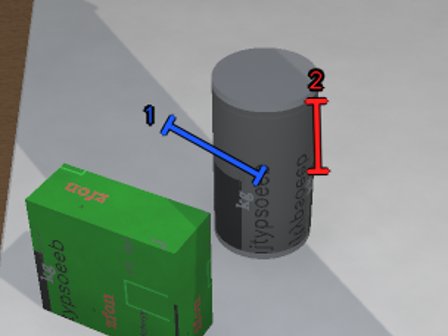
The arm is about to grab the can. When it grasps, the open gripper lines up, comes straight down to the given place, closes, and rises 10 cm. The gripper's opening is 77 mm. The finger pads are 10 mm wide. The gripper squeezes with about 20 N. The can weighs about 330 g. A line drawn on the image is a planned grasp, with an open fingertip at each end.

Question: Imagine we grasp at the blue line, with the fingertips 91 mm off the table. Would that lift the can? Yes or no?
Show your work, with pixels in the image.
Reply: Open fingertips: [168, 125] and [259, 175]
Way in: clear.
Between the pads: nothing. They close 9 mm to the side of it.
Answer: No
